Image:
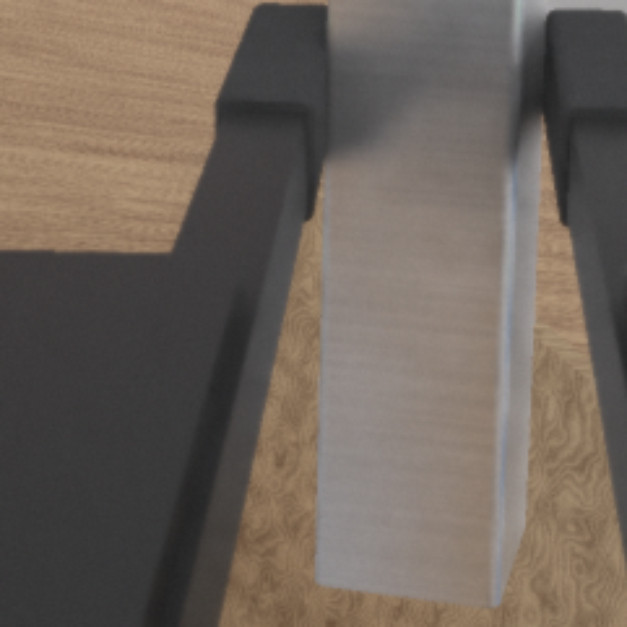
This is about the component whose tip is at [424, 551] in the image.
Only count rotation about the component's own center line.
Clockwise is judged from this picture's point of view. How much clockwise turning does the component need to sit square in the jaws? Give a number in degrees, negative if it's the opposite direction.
-11
